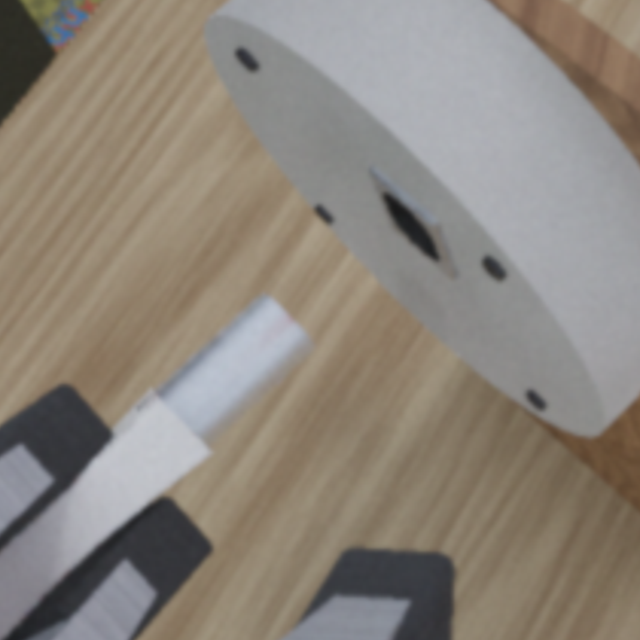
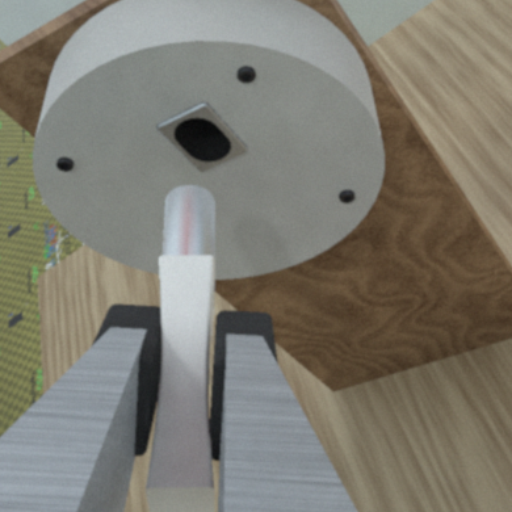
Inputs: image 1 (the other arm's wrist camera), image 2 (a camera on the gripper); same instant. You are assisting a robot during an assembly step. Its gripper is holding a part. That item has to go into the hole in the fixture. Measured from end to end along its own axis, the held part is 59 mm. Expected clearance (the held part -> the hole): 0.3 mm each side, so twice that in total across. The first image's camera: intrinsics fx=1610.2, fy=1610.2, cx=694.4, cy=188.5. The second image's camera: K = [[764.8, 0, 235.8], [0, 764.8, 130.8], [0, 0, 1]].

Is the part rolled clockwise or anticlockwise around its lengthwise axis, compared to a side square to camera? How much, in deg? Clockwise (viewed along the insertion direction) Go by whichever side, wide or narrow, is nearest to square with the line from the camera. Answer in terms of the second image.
2° anticlockwise
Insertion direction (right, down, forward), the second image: [-0.01, -0.70, 0.71]
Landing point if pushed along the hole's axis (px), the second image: (193, 132)
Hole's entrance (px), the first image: (411, 227)
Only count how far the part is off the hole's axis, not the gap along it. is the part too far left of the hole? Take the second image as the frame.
yes
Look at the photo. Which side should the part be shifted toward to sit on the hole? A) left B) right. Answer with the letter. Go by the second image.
B
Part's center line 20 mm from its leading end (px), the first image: (175, 423)
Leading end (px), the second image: (190, 206)
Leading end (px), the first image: (288, 320)
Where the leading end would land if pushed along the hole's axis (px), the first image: (404, 214)
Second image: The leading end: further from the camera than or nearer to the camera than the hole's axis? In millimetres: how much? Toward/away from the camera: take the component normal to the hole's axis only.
2.4 mm nearer
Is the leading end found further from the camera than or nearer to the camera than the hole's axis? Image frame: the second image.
Nearer
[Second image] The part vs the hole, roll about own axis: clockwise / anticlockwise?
Clockwise
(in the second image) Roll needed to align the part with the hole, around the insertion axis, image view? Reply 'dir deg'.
ccw 33
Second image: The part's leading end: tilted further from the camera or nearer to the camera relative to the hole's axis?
Nearer
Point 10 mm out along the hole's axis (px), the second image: (202, 172)
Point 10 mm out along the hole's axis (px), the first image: (359, 274)
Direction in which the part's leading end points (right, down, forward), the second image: [-0.02, -0.73, 0.68]
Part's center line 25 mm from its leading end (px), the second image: (187, 313)
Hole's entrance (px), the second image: (202, 140)
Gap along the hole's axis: 21.8 mm
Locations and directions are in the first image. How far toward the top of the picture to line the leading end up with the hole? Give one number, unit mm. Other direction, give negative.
-2.0
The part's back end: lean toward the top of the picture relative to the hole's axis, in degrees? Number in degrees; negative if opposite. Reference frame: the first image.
0
